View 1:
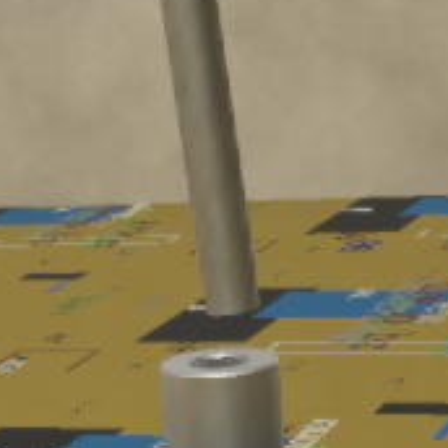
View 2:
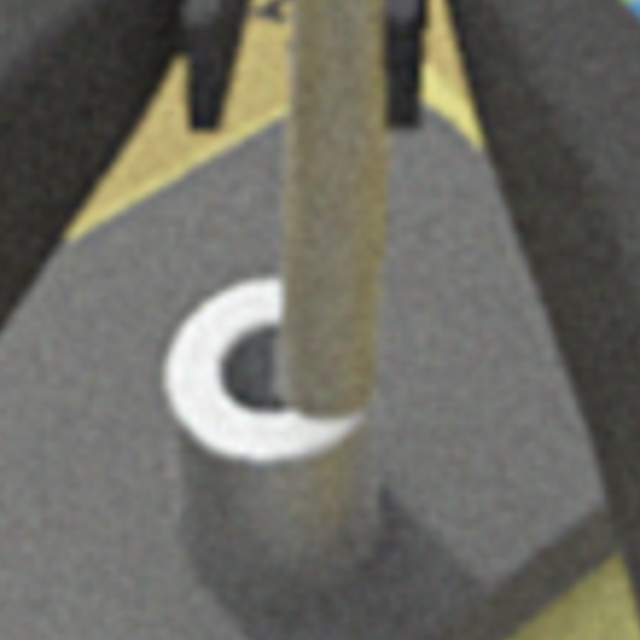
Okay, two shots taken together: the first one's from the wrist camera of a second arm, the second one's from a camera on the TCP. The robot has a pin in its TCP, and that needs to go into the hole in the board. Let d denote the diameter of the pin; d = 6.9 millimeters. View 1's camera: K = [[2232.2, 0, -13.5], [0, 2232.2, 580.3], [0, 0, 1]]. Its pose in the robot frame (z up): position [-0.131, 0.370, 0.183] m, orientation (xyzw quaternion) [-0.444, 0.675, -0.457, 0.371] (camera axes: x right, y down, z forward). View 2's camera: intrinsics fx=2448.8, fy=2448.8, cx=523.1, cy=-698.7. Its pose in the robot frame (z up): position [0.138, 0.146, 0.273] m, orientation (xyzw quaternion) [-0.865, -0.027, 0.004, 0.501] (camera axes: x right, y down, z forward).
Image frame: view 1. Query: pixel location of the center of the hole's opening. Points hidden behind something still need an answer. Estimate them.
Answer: (218, 360)
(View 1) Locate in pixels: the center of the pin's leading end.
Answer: (233, 309)
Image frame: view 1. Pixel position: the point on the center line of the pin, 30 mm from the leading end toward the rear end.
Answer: (198, 69)
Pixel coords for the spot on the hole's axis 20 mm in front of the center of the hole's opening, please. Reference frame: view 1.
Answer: (208, 199)
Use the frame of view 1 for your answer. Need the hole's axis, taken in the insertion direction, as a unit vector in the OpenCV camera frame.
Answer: [0.10, 0.95, 0.31]
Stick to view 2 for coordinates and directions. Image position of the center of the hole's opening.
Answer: (271, 365)
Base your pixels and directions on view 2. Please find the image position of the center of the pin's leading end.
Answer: (326, 379)
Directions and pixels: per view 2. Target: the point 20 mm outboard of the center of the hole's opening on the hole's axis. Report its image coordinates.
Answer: (262, 170)
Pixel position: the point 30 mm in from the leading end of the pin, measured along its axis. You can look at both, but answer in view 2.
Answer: (344, 43)
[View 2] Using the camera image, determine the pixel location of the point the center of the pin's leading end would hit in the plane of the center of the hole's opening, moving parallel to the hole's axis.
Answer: (328, 427)
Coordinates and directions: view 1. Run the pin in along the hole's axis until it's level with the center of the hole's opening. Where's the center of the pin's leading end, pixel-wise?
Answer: (236, 348)
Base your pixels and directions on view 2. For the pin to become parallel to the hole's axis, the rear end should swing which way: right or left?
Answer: left
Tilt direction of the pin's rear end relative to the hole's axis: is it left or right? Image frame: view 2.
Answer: right
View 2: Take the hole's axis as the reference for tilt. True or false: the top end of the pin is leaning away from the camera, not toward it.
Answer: True
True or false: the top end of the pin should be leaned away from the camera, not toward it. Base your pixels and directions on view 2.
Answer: False
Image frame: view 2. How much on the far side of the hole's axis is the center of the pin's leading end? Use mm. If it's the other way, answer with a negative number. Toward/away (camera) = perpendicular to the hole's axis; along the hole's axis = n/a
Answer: -5.2
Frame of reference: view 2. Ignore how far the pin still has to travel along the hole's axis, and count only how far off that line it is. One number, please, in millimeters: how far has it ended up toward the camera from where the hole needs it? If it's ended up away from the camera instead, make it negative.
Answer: +5.2 mm
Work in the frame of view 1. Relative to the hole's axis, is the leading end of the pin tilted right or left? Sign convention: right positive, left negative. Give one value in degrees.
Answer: 4.6
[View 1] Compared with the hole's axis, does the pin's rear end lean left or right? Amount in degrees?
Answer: left, 4.6°
